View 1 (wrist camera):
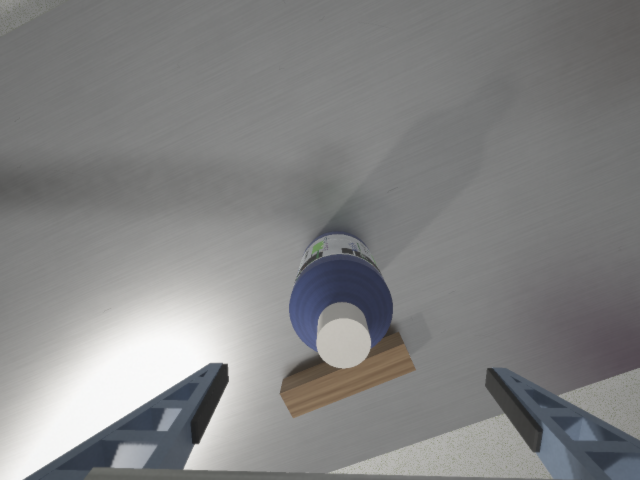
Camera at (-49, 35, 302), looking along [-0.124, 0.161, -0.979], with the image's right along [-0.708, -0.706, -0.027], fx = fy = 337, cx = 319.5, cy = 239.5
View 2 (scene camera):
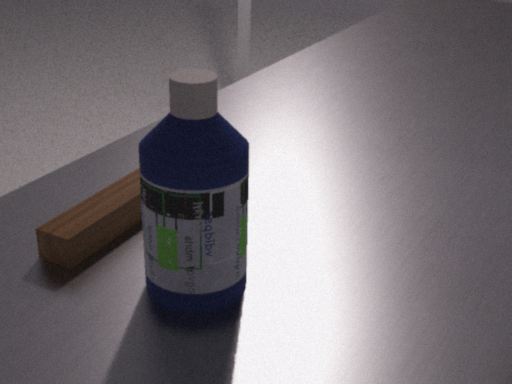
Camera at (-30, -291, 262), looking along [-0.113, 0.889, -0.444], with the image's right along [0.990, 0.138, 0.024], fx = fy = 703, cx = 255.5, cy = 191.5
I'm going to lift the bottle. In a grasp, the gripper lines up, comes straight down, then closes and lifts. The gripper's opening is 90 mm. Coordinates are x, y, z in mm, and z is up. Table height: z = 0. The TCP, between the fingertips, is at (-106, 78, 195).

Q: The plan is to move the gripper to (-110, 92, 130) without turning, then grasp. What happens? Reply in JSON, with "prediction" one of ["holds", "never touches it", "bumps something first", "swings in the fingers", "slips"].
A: {"prediction": "holds"}
